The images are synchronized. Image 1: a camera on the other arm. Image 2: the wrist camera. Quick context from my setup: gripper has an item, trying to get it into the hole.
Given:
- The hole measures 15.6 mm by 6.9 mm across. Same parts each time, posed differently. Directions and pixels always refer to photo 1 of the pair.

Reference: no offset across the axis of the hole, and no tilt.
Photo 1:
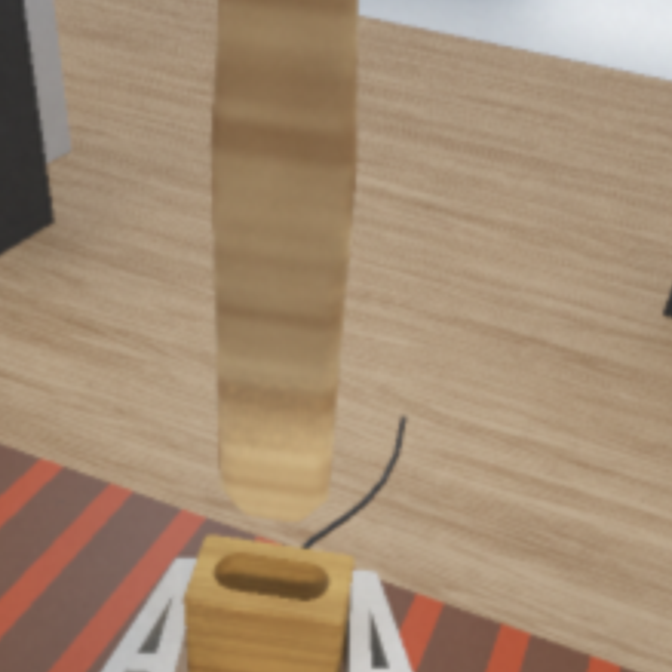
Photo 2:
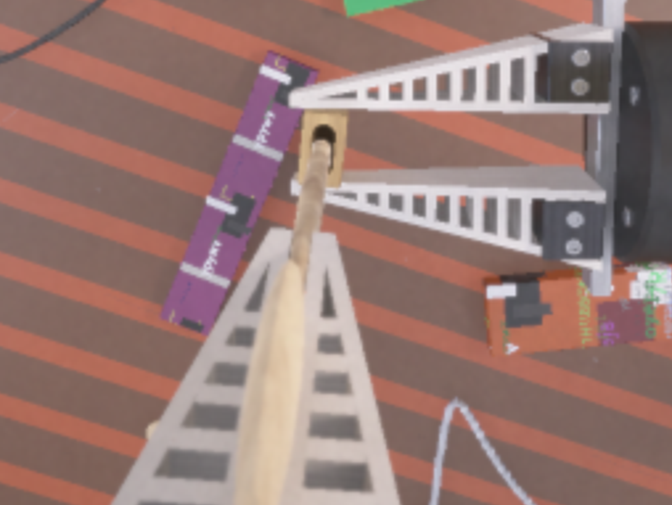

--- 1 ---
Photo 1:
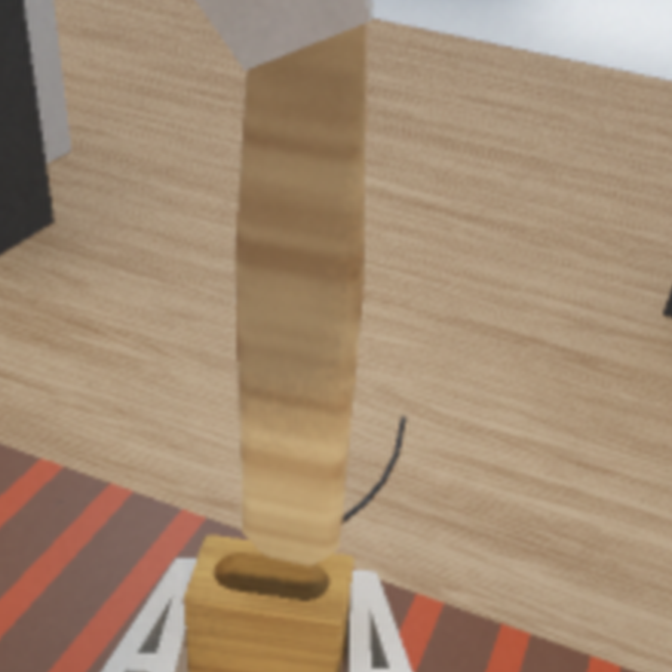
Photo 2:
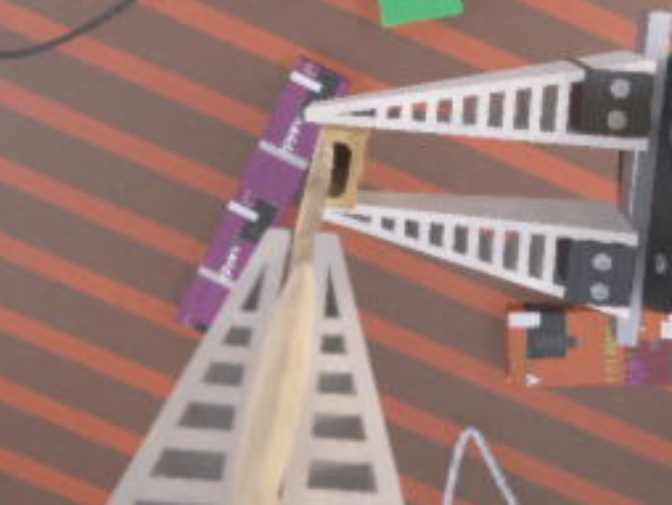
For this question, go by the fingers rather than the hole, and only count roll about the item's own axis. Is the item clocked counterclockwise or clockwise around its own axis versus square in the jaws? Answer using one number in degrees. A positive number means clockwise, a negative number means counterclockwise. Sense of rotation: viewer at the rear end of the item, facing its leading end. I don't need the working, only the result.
8
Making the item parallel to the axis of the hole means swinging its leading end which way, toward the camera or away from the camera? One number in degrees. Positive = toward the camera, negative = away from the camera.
3
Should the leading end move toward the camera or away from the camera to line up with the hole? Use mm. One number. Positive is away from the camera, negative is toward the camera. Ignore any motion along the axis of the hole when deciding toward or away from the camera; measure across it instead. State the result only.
-4.0
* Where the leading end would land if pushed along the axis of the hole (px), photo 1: [290, 554]

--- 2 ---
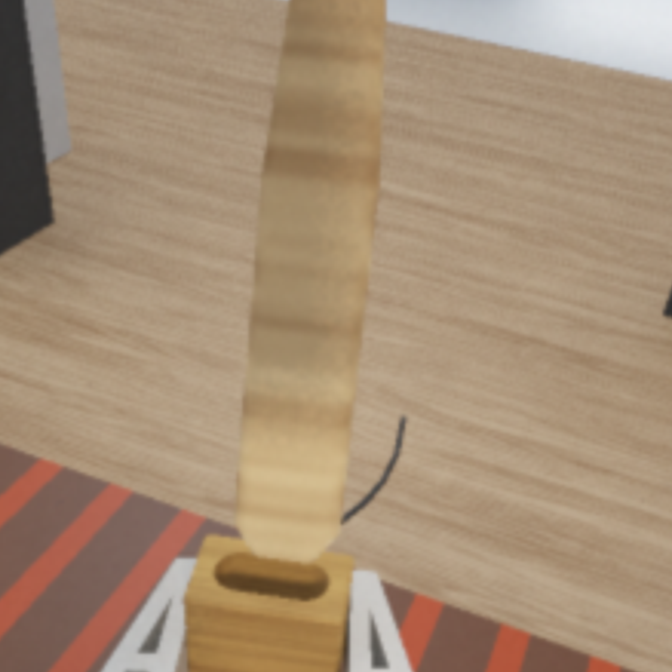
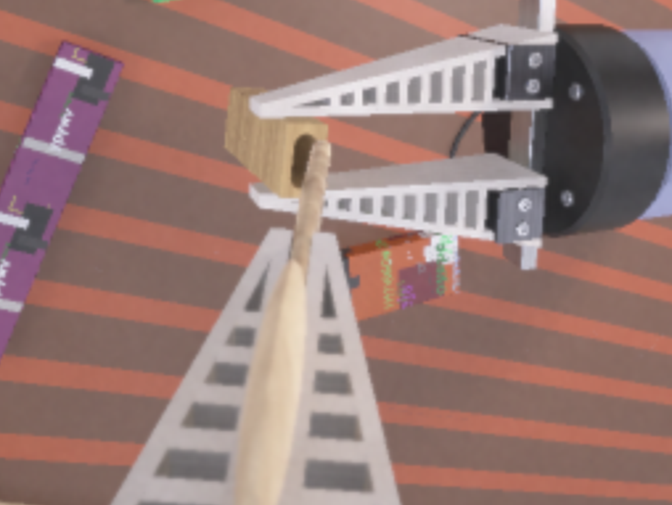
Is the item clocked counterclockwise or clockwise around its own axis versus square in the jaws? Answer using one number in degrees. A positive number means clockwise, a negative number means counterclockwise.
1
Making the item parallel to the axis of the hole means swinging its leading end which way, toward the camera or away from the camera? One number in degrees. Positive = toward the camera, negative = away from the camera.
-24
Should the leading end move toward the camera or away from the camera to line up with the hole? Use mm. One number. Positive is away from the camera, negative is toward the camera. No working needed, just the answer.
2.3
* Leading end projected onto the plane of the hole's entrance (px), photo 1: [282, 589]

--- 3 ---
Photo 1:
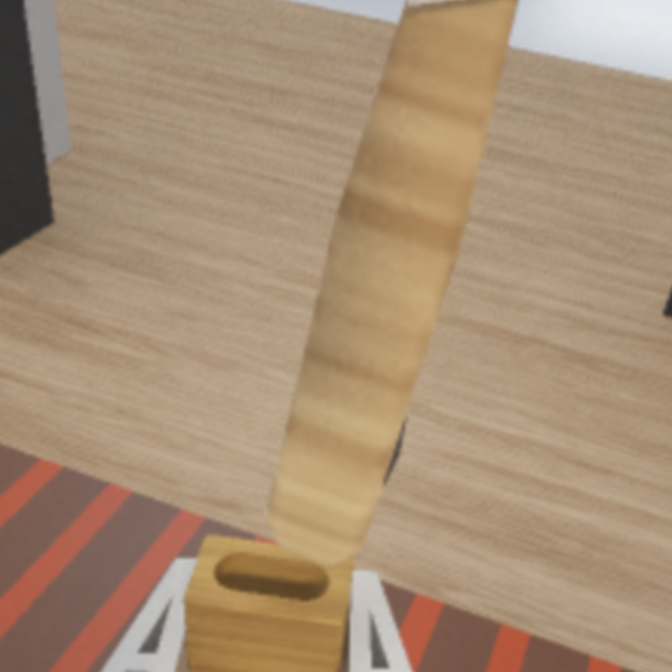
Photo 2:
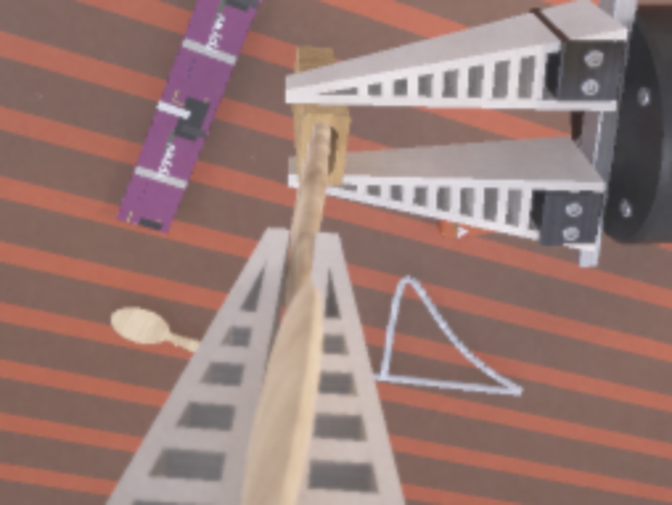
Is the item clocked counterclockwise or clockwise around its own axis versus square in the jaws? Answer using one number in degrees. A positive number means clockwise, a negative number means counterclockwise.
11
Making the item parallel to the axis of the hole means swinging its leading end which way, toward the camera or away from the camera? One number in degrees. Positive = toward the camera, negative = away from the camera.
-5
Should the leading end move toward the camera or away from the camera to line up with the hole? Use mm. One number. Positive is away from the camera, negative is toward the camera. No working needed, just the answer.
-1.8
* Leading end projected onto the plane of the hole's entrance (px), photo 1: [306, 567]
